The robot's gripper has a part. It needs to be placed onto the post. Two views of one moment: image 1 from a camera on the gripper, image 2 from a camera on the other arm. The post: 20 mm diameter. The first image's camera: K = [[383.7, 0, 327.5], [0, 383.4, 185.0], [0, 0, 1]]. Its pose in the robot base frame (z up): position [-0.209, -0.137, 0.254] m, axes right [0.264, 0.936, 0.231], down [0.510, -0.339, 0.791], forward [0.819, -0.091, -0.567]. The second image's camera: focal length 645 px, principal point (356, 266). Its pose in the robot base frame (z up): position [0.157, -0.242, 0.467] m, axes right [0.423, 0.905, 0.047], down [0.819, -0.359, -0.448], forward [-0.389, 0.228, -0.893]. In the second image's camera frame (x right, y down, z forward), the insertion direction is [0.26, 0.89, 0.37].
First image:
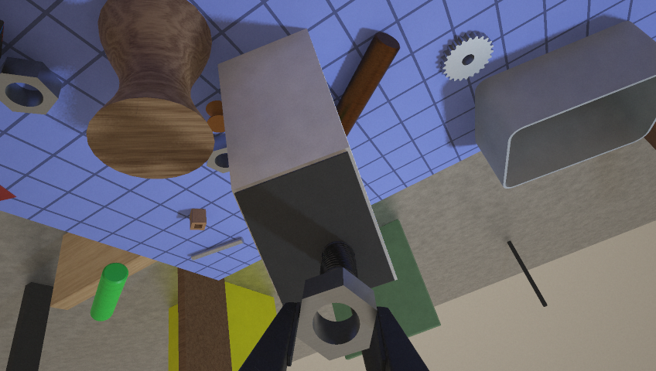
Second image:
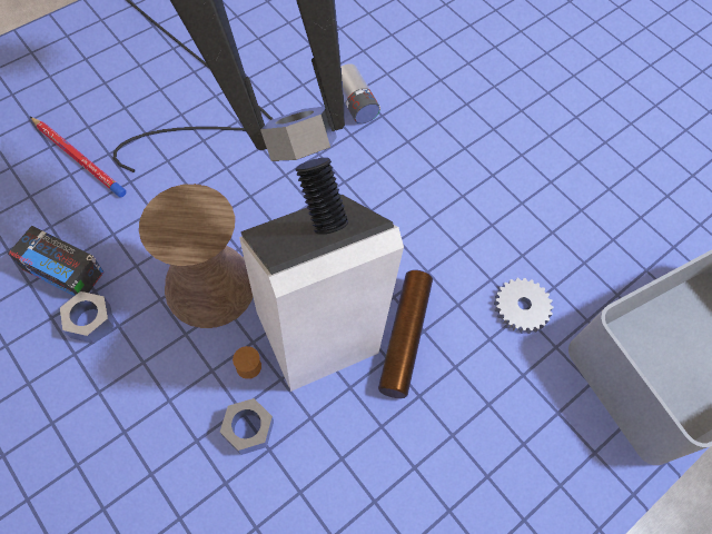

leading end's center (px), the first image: (336, 302)
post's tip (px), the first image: (338, 285)
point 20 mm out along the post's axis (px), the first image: (339, 306)
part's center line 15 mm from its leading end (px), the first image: (336, 321)
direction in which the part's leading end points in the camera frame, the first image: [0.02, -0.24, 0.97]
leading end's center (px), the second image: (304, 149)
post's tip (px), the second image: (312, 163)
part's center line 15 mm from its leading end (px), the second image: (295, 121)
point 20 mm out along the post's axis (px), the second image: (301, 126)
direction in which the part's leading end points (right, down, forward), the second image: [0.27, 0.88, 0.40]
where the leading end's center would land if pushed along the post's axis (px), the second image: (309, 165)
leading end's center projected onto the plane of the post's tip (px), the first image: (336, 293)
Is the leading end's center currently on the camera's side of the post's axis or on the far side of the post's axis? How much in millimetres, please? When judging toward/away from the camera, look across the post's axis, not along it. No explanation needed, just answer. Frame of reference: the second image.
camera's side, 4 mm
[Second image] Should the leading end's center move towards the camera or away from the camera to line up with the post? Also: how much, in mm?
away, 4 mm
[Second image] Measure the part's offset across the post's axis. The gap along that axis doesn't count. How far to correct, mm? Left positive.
-2 mm
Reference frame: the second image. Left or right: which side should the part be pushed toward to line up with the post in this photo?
right
